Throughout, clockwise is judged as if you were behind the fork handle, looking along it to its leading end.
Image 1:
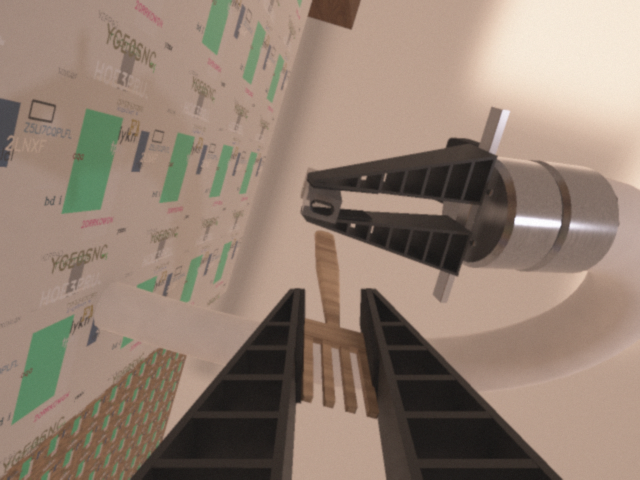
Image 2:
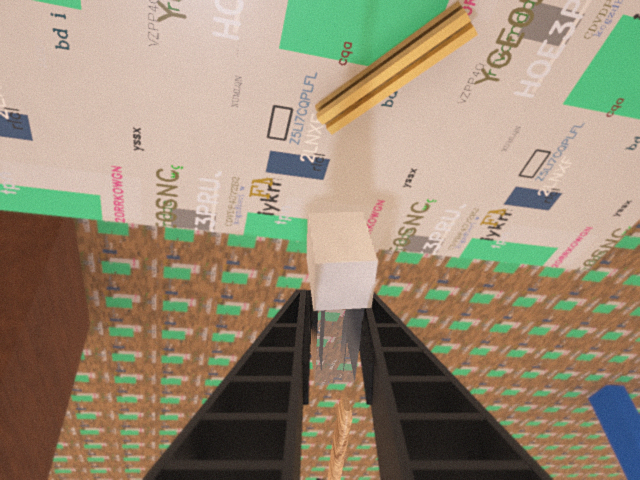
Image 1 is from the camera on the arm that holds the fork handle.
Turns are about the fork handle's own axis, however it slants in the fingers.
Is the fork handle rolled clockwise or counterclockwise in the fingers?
clockwise
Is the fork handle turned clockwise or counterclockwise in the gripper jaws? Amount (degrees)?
clockwise, 17°
